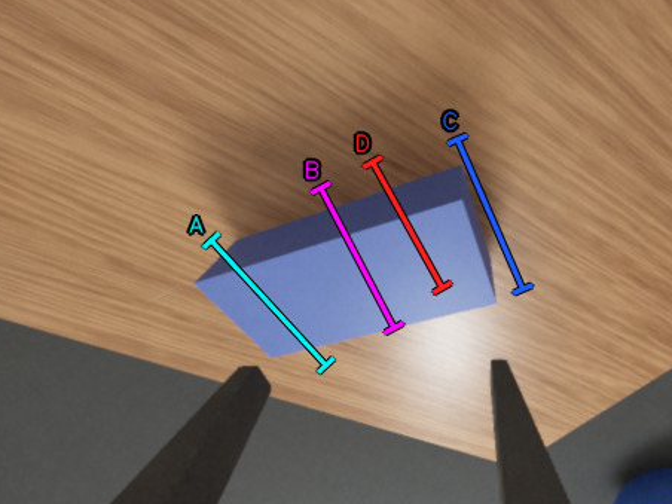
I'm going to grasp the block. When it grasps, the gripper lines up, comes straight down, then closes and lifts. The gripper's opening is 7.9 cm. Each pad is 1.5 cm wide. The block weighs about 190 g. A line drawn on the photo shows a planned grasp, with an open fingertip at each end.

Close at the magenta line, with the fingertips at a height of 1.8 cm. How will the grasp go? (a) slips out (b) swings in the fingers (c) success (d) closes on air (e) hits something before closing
c
